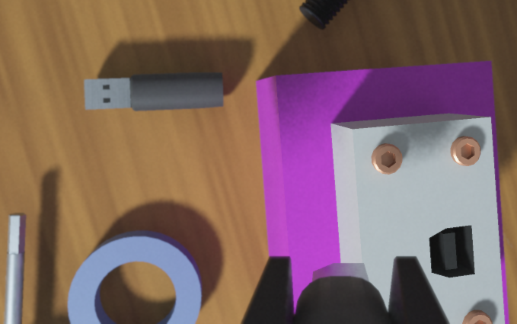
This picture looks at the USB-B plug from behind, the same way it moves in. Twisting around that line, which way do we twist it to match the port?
Counterclockwise.
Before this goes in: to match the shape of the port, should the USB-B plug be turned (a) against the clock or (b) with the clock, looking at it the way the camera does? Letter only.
a
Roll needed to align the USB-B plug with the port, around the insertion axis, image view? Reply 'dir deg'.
ccw 4.6
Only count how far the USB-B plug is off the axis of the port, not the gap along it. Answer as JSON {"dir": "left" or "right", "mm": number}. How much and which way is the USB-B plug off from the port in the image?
{"dir": "left", "mm": 23.6}
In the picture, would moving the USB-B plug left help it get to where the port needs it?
No
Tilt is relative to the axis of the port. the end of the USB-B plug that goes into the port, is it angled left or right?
right
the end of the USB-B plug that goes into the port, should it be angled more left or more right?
left
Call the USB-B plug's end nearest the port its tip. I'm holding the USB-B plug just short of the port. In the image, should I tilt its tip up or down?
Up
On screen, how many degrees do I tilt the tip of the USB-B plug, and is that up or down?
4.3°, up
